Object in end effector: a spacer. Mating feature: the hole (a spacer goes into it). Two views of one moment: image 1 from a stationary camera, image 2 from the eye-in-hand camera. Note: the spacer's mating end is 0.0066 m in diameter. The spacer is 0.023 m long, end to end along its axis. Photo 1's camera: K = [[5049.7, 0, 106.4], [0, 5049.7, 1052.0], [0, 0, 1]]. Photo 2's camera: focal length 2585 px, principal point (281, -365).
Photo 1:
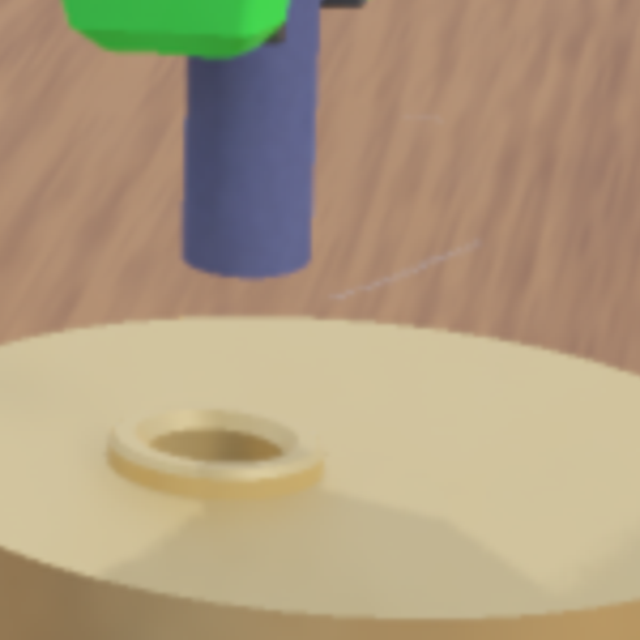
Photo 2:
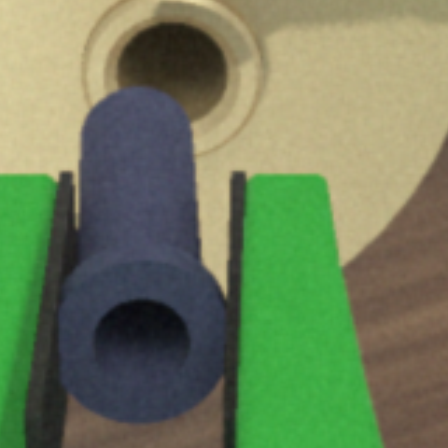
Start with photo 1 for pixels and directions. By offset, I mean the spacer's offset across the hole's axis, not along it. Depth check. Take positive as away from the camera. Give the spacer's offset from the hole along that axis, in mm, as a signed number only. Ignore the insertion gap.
+1.4

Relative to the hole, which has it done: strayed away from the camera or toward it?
away

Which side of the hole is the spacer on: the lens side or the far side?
the far side

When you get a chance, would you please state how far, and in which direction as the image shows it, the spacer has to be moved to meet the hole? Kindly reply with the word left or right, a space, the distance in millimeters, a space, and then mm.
left 0.8 mm

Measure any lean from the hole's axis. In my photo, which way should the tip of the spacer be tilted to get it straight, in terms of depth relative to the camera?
Toward the camera

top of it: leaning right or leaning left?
left

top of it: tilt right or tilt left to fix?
right
